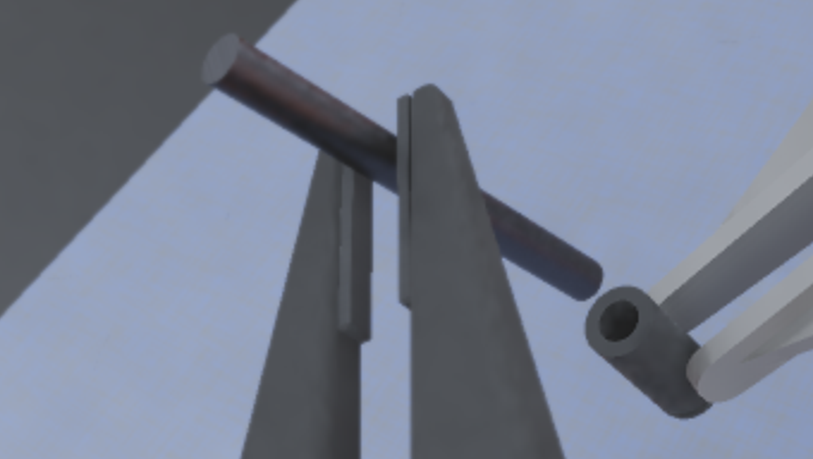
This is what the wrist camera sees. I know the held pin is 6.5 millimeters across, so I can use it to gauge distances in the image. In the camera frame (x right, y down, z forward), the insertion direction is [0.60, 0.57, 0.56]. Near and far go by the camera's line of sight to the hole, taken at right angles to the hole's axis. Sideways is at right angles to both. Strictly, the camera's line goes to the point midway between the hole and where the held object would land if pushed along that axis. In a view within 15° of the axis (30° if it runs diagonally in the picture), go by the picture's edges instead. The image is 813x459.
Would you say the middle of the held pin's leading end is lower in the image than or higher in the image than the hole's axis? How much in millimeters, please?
Higher, 1 mm
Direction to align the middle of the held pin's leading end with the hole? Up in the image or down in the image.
Down
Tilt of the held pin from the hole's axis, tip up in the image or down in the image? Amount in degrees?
Up, 8°
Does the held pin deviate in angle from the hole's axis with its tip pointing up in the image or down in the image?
Up
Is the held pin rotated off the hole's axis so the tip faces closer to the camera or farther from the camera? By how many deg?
0°
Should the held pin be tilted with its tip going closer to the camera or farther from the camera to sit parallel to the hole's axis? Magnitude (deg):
0°
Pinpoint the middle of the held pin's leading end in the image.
[584, 280]
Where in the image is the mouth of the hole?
[618, 320]
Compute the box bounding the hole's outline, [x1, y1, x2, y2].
[598, 300, 638, 341]
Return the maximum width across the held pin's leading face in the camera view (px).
45 px
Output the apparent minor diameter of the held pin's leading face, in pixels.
33 px
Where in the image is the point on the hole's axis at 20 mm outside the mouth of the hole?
[549, 257]
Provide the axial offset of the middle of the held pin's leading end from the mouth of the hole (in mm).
12 mm
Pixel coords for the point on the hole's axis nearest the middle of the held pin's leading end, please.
[577, 282]
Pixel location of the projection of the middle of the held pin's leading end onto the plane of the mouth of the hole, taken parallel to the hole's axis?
[626, 318]
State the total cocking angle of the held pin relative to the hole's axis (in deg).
8°
